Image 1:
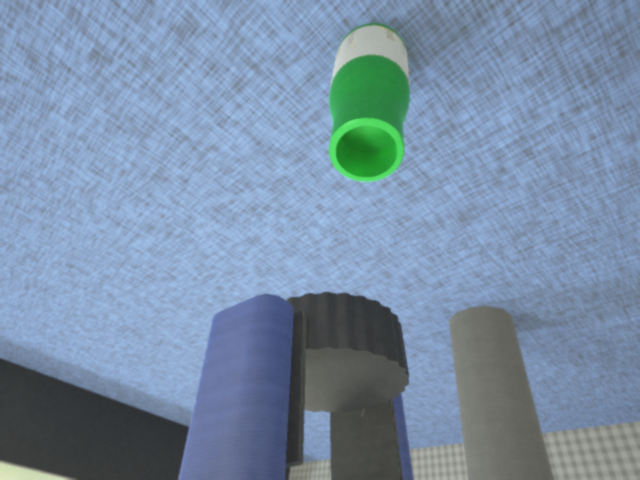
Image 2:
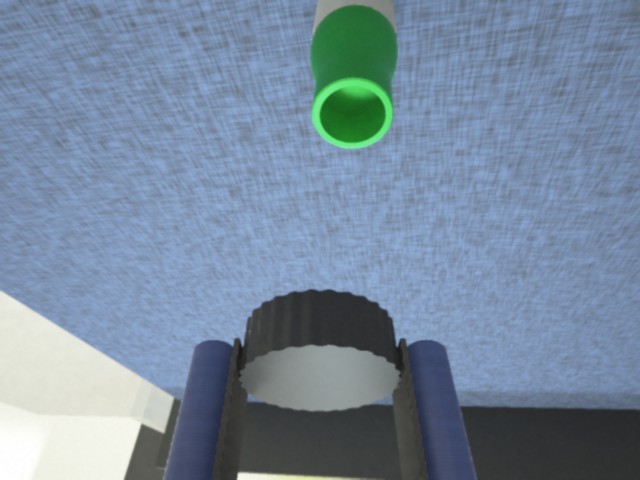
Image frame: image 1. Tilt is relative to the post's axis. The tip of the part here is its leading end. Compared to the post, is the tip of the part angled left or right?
Left.
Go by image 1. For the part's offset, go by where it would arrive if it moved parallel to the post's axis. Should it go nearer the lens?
No
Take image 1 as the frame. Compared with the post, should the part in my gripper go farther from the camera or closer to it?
It should go farther from the camera.
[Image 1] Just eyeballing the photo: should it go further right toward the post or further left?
It should go further right.
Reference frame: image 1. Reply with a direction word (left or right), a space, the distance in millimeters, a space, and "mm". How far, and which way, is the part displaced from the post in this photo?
left 7.0 mm
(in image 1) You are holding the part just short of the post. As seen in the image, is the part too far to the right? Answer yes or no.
No
